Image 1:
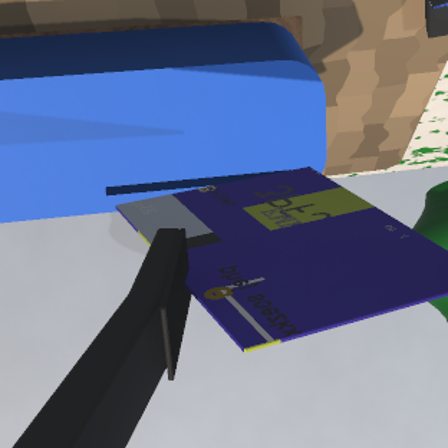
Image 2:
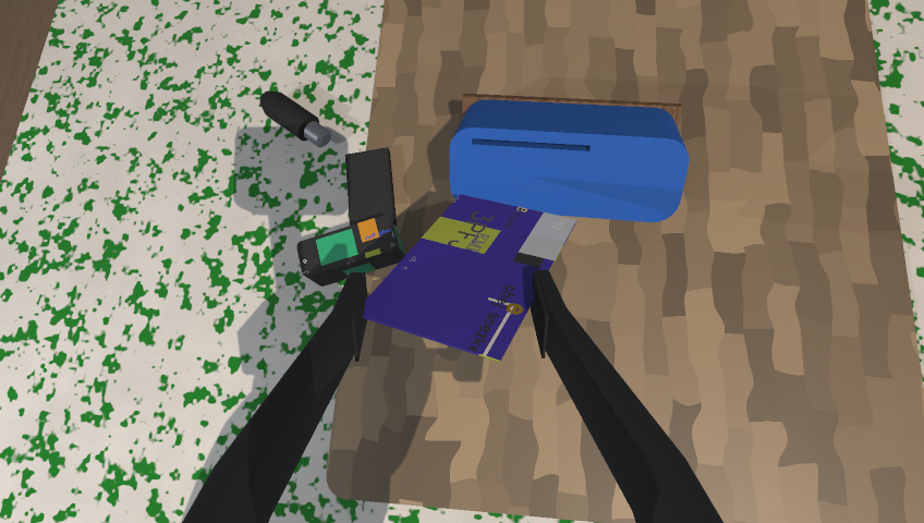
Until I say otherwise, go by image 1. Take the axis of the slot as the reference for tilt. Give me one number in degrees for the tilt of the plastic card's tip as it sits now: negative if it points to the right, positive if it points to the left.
+16°
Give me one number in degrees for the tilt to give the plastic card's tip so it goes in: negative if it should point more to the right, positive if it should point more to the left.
-16°
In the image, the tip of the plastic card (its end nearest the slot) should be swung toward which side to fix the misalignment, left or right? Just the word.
right
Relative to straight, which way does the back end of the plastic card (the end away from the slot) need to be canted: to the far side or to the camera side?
Far side
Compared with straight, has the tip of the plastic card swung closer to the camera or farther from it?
farther
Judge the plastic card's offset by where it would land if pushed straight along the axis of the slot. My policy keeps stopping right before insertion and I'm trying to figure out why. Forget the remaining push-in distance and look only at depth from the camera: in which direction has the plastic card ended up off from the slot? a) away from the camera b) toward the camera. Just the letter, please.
b
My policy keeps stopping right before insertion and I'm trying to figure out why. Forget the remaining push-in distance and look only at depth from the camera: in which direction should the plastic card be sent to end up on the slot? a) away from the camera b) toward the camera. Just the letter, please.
a
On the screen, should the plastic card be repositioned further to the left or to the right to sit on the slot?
It should be repositioned further to the left.
